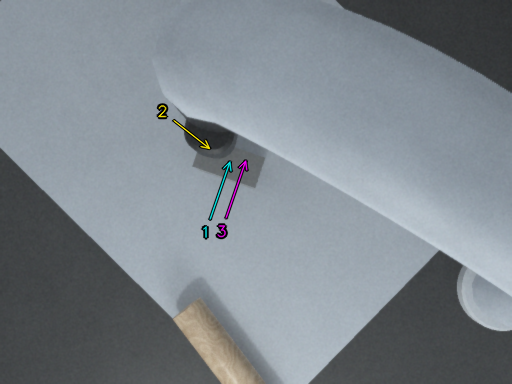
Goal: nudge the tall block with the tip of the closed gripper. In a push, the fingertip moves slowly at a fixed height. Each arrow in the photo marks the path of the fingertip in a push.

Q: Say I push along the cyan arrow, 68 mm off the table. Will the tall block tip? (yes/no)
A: yes
